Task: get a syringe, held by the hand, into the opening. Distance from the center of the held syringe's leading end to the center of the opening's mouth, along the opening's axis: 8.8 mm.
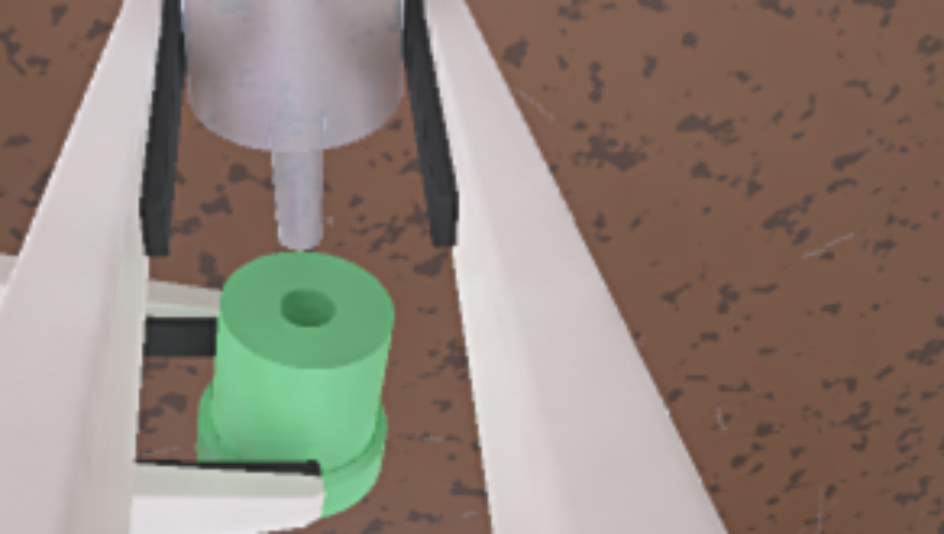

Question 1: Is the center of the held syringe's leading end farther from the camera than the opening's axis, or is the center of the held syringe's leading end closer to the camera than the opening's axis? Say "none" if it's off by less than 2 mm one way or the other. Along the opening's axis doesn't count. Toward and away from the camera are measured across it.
none

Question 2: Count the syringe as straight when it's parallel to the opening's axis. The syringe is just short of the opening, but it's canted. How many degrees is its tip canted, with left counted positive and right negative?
-7°

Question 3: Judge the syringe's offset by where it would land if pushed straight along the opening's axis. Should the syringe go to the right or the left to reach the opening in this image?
The right

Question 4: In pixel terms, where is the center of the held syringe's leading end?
(300, 236)

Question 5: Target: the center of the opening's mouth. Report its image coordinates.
(307, 307)

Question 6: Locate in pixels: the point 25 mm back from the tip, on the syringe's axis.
(293, 30)

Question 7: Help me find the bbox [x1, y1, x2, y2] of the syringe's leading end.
[279, 222, 321, 250]

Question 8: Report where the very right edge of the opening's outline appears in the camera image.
(335, 311)

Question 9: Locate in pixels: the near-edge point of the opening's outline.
(305, 327)

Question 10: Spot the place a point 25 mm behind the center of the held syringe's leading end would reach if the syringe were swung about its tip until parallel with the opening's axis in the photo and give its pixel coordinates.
(324, 29)

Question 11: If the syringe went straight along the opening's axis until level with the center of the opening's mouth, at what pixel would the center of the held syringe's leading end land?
(292, 299)

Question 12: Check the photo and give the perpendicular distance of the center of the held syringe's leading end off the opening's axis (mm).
2 mm
